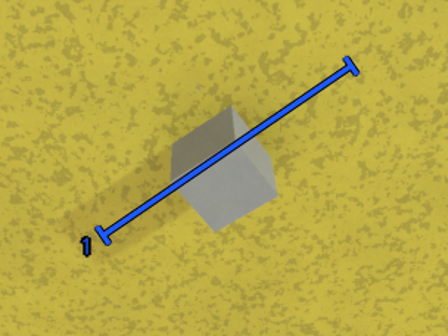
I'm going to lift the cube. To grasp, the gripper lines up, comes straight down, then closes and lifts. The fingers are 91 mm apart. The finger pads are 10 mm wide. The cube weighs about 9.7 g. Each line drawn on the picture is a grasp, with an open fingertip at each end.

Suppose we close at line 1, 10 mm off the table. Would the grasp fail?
No
